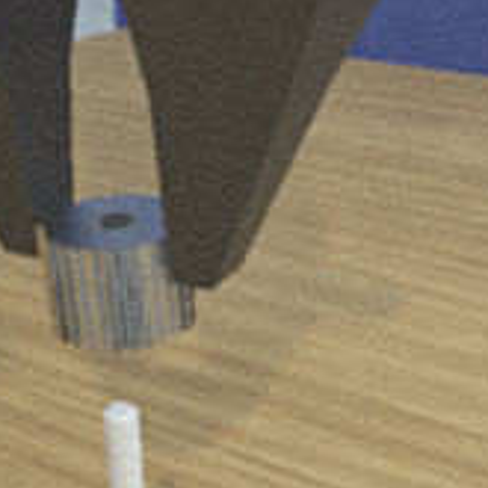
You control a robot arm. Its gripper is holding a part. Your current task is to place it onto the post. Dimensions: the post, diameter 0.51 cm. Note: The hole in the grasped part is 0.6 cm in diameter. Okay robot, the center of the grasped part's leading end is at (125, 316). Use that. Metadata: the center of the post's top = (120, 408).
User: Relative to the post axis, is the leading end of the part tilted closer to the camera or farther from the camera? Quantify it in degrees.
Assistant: 2 deg farther
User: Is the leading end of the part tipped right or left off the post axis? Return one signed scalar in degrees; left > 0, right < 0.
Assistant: -2
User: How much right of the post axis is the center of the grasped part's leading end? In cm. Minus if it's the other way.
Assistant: 0.19
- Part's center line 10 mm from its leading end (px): (119, 254)
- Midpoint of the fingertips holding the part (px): (121, 263)
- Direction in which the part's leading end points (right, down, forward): [0.02, 0.89, 0.45]
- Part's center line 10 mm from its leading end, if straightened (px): (121, 253)
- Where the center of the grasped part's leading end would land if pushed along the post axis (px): (132, 403)
